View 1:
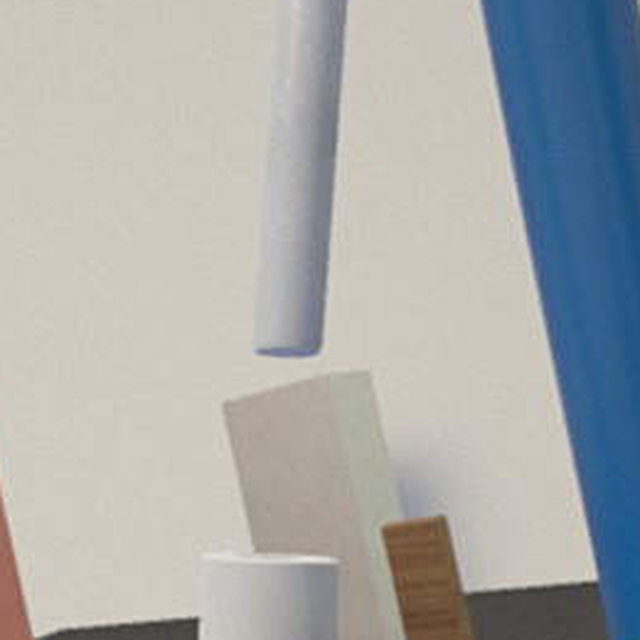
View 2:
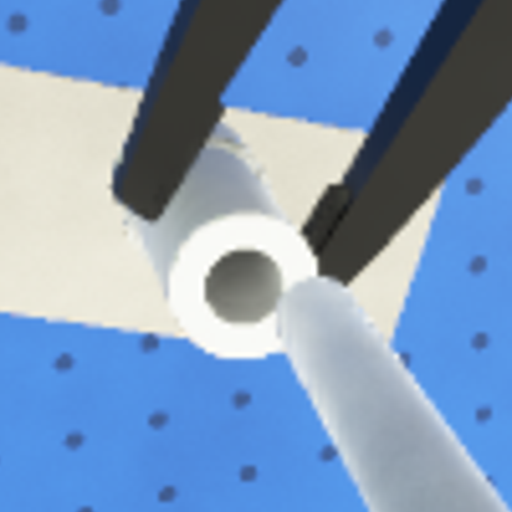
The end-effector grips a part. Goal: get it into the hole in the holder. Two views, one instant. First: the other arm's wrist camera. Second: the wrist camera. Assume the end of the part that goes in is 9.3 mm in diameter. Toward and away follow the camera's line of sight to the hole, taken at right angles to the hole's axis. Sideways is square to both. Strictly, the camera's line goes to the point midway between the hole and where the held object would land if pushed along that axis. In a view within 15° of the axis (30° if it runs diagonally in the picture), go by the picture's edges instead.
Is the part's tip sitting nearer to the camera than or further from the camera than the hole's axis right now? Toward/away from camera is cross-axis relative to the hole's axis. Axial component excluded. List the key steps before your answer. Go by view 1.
View 1: leading end at (286, 352), hole at (269, 556)
View 2: leading end at (315, 316), hole at (244, 287)
Let g be the gap along the axis, d the offset away from view 1's camera, and s the offset to the right in view 1
s ≈ 1.5 mm
In view 1 it looks 27.5 mm out along the axis: 1.0 g + 0.05 d = 27.5
In view 2 it looks 5.1 mm across the axis (right is positive): -0.99 d - 0.16 s = 5.1
Solving: g = 27.8 mm, d = -5.4 mm
Answer: nearer

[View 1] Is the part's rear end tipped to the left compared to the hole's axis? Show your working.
Leading end at (286, 352)
30 mm back along its center line: (302, 130)
If it were straight, that would be at (292, 130)
The difference has a component of 10.1 px to the right
At about 7.7 px/mm, that's 10.1 / 7.7 = 1.3 mm
Its rear end leans asin(1.3 / 30) = 2° that way, so its leading end points to the left
Answer: no
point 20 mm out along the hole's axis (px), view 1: (273, 414)
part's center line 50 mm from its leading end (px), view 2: (412, 473)
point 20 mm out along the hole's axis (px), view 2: (272, 336)
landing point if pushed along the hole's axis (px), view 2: (271, 250)
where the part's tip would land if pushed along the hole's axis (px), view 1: (280, 559)

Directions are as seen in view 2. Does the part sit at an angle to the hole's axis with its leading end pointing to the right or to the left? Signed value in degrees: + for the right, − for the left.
1

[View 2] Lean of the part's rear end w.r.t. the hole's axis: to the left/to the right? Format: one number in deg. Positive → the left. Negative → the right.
1
